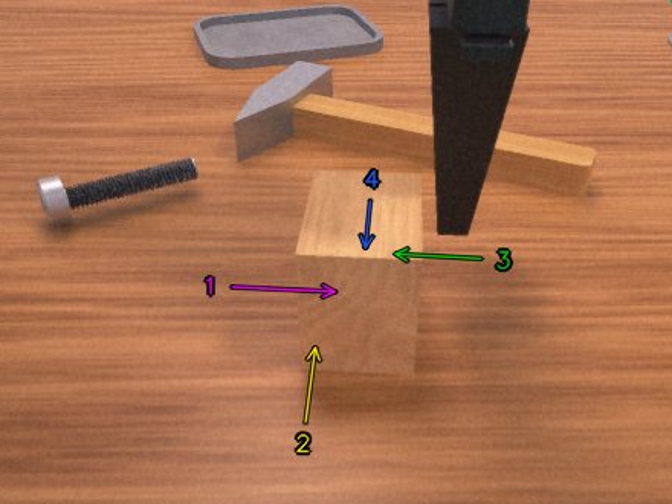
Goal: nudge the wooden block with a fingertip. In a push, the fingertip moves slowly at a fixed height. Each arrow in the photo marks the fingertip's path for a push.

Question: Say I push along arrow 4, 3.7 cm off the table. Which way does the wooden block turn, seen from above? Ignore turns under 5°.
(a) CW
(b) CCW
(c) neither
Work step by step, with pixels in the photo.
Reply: The push goes from [370, 200] to [365, 247].
In the photo, it goes mostly down.
The center of mass is at [362, 269].
The push's line passes through the center of mass.
Pushing down, through the center of mass, slides it with almost no turn.
Answer: c
